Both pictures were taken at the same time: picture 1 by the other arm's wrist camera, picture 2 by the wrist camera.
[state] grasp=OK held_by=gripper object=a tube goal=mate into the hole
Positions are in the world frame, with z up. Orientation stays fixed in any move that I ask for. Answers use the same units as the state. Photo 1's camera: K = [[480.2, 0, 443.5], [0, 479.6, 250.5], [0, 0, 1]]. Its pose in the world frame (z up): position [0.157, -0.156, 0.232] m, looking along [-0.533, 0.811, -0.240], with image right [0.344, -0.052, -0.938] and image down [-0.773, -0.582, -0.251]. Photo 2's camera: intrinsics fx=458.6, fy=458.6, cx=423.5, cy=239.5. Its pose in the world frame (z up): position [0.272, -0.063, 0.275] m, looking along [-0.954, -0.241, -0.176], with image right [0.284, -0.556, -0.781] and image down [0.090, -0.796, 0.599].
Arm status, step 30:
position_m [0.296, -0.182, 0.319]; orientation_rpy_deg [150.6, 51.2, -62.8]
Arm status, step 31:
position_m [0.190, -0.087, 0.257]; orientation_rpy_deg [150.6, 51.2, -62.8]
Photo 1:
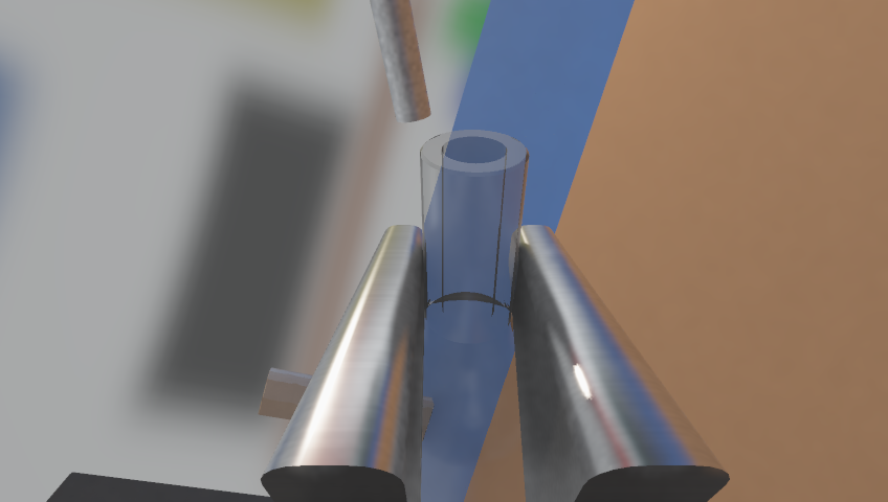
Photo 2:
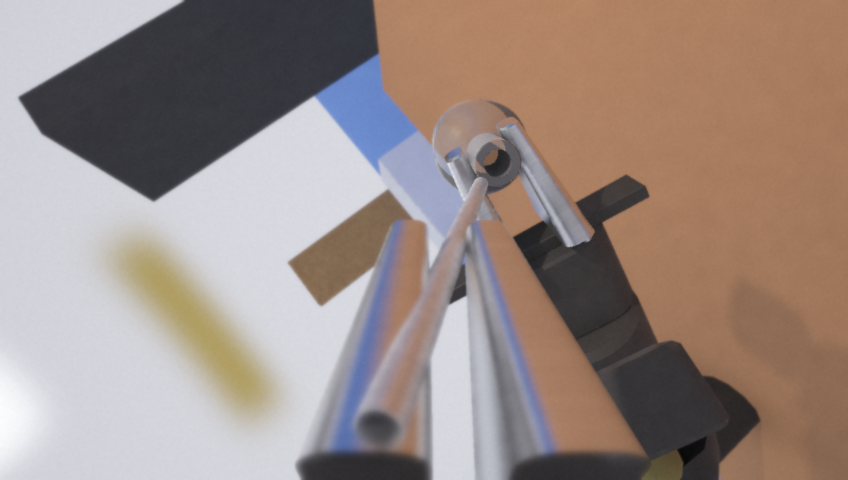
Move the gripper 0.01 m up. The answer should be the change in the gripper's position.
[0.000, 0.000, 0.010]
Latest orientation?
[150.6, 51.2, -62.8]
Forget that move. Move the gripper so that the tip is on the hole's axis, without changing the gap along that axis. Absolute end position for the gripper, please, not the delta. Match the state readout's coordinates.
[0.193, -0.086, 0.249]
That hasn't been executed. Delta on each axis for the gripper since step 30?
[-0.106, 0.095, -0.062]
